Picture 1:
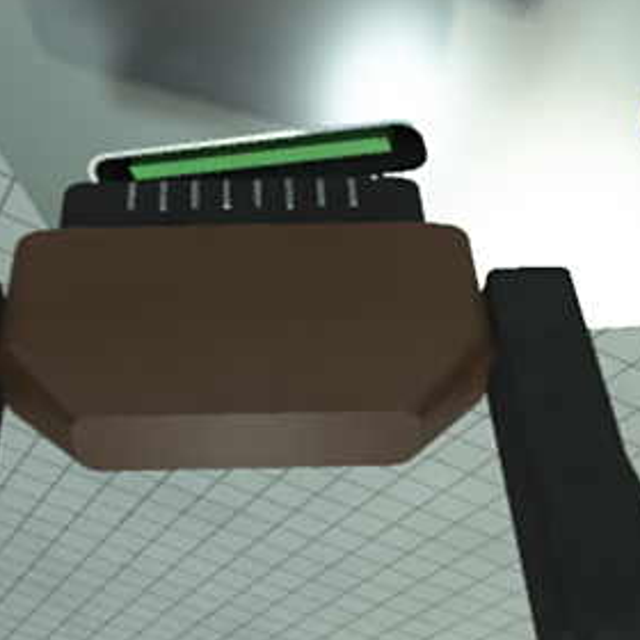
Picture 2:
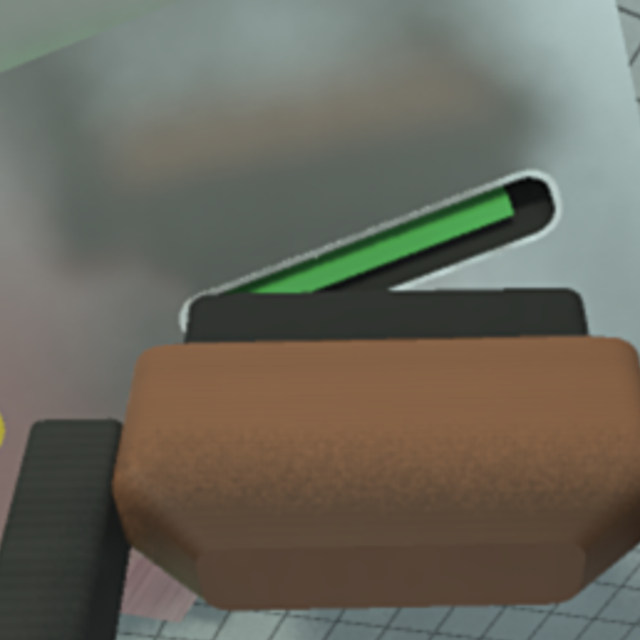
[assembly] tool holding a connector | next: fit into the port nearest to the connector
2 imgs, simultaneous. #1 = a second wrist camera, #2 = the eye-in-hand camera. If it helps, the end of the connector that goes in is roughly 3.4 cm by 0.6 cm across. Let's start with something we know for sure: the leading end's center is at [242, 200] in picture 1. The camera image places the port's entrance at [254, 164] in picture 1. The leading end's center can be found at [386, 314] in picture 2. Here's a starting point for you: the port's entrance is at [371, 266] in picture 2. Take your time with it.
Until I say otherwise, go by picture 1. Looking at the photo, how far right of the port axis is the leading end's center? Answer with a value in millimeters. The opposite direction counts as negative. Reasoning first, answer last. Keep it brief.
Leading end at [242, 200], port at [254, 164]
Gap along the axis ≈ 5.7 mm
Pushed straight in, it lands at [251, 158]
Its miss has a component of 4.6 px left
Scale that way ≈ 10.04 px/mm
Offset = 4.6 / 10.04 = 0.5 mm
=> -0.5

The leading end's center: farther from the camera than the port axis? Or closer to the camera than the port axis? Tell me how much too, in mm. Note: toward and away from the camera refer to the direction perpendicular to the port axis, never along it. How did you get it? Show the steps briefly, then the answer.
Picture 1: leading end at [242, 200], port at [254, 164]
Picture 2: leading end at [386, 314], port at [371, 266]
Let g be the gap along the axis, d the offset away from picture 1's camera, and s the offset to the right in picture 1
s ≈ -0.5 mm
In picture 1 it looks 3.5 mm out along the axis: 0.73 g + 0.69 d = 3.5
In picture 2 it looks 4.4 mm out along the axis: 0.64 g - 0.73 d - 0.27 s = 4.4
Solving: g = 5.6 mm, d = -0.9 mm
=> closer, 0.9 mm

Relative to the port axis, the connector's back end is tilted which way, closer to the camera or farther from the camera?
closer

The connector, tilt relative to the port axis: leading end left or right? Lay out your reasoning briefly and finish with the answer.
Leading end at [242, 200]
20 mm back along its center line: [245, 369]
If it were straight, that would be at [203, 374]
The difference has a component of 39.4 px right
At about 12.0 px/mm, that's 39.4 / 12.0 = 3.3 mm
Its back end leans asin(3.3 / 20) = 9° that way, so its leading end points left
=> left

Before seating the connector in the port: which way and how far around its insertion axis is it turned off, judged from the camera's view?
clockwise 17°
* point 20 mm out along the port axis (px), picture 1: [219, 326]
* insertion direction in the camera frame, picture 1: [0.15, -0.72, 0.68]
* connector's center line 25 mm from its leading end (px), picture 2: [391, 554]
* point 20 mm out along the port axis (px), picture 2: [416, 423]
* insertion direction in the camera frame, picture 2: [-0.19, -0.64, 0.74]
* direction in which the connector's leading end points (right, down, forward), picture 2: [-0.02, -0.69, 0.72]
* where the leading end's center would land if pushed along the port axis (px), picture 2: [374, 273]

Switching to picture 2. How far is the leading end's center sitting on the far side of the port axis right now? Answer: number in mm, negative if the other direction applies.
1.0

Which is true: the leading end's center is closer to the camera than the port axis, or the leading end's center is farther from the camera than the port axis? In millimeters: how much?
farther, 1.0 mm

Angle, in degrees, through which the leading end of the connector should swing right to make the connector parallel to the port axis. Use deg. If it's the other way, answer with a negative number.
-10
